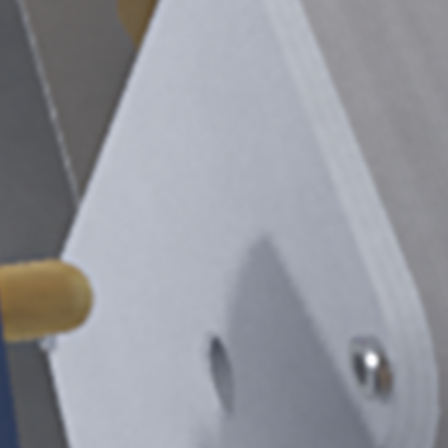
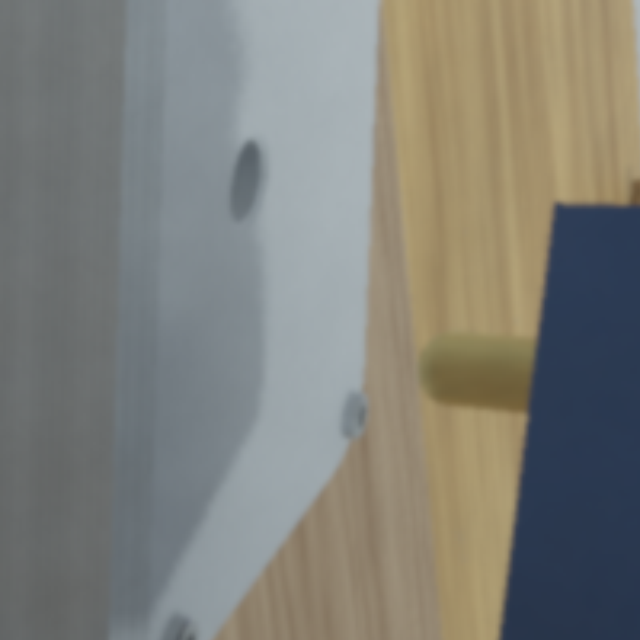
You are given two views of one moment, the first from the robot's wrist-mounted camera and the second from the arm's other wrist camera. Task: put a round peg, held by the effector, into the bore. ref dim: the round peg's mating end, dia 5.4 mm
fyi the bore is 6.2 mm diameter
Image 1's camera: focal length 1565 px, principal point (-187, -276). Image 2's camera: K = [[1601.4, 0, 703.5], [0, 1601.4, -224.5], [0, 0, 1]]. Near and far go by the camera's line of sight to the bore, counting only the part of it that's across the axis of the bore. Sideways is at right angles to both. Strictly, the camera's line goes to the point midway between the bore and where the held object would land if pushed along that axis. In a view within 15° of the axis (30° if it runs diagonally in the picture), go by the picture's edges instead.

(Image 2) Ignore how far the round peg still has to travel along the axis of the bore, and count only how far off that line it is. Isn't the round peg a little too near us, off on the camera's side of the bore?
No
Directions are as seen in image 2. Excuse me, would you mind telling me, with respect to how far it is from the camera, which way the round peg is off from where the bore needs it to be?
Too far from the camera
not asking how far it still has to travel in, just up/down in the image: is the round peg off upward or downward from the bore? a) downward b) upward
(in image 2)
a
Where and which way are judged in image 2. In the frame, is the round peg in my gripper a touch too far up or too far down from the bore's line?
down
